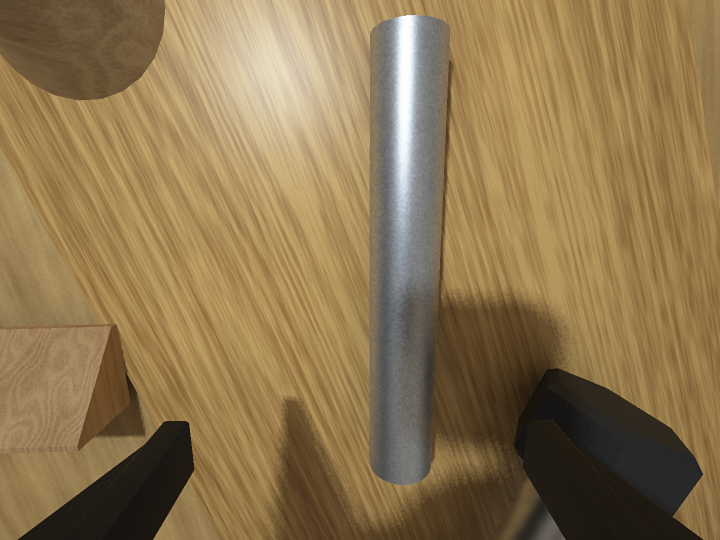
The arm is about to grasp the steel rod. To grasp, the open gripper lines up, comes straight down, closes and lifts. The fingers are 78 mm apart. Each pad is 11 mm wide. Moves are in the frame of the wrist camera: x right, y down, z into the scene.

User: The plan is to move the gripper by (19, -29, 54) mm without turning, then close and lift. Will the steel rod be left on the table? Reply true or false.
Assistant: false

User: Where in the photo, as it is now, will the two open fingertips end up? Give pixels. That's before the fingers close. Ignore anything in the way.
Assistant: (306, 303) and (508, 302)

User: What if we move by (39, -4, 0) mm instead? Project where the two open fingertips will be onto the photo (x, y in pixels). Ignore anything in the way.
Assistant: (359, 429) and (690, 428)

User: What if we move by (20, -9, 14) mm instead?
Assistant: (289, 388) and (574, 387)

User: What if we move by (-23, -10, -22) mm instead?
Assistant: (1, 448) and (452, 446)

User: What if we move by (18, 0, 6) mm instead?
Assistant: (273, 434) and (582, 432)

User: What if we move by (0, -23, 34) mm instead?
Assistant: (240, 326) and (477, 325)
